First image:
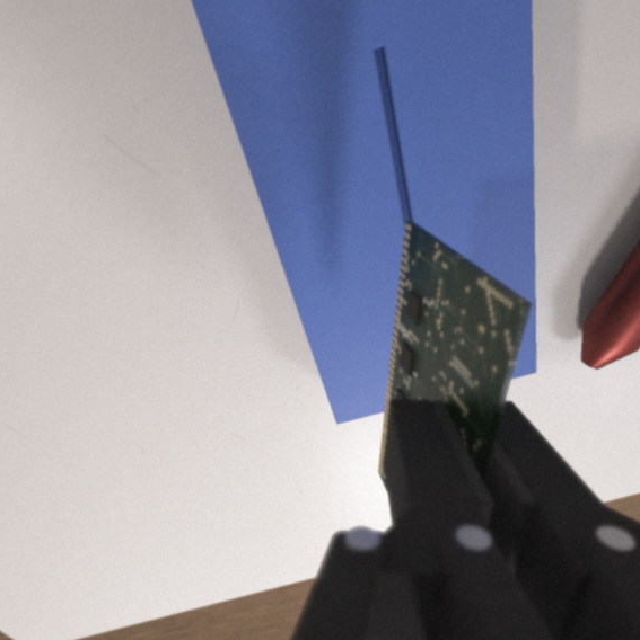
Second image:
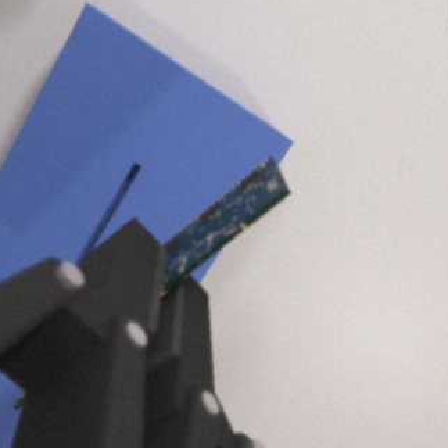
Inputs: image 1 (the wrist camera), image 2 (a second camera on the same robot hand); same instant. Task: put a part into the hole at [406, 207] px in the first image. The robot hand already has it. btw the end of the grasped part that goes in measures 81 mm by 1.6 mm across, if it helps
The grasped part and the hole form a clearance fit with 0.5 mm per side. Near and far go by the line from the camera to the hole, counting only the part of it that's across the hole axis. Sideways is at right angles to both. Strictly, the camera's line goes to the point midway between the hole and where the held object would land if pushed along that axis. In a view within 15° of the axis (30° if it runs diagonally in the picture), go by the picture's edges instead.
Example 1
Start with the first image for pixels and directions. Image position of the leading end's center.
[391, 365]
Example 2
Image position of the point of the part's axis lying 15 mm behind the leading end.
[409, 392]
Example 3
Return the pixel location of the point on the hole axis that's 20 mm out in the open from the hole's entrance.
[421, 228]
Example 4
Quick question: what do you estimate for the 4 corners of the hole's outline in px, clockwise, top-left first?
[375, 53], [385, 50], [428, 319], [421, 321]
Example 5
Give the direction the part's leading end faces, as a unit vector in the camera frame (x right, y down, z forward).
[-0.19, -0.55, 0.82]
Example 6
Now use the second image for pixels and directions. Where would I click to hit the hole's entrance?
[80, 261]
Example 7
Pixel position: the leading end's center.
[167, 243]
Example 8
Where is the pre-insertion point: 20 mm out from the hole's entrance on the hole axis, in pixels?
[74, 282]
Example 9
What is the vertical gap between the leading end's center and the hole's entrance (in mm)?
34.3 mm
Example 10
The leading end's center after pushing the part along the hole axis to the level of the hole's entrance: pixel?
[165, 213]
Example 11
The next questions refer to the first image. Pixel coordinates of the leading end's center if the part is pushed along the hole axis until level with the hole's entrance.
[373, 312]
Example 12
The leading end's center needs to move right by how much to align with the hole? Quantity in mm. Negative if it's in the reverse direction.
23.3
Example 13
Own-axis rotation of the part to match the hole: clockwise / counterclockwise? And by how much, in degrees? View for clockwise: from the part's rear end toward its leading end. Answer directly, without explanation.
counterclockwise, 17.5°
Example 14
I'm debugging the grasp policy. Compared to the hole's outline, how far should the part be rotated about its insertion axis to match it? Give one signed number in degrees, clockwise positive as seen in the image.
-17.5°
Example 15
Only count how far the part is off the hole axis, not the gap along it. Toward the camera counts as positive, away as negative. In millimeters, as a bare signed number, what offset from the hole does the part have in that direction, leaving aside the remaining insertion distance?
-26.9
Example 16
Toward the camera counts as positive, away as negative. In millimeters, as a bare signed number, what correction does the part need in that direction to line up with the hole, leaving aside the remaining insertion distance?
26.9
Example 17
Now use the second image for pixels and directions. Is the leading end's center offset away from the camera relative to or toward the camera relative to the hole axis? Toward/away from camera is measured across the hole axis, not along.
toward
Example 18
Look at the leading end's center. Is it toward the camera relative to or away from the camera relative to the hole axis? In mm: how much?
toward, 22.8 mm
